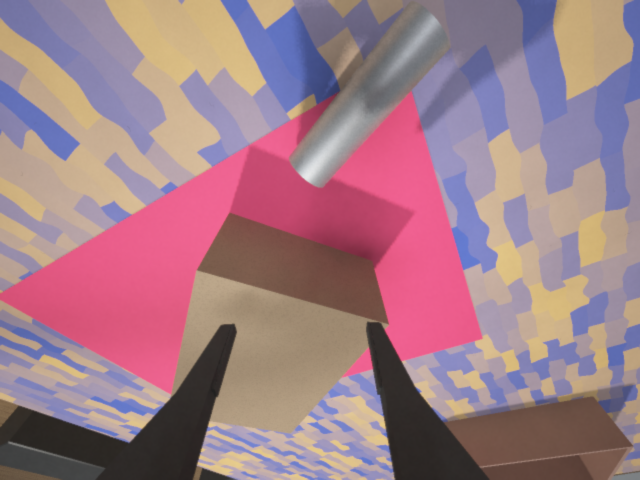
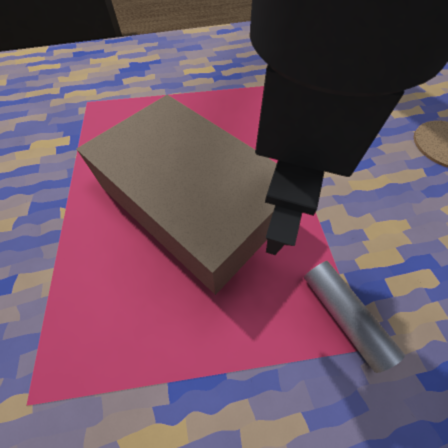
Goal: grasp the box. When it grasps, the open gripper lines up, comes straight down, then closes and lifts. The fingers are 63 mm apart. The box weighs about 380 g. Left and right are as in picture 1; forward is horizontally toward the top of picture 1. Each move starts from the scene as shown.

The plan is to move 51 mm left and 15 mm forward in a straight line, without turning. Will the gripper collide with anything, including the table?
No

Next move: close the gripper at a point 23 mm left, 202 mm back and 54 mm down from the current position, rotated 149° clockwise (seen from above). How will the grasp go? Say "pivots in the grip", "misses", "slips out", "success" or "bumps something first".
slips out
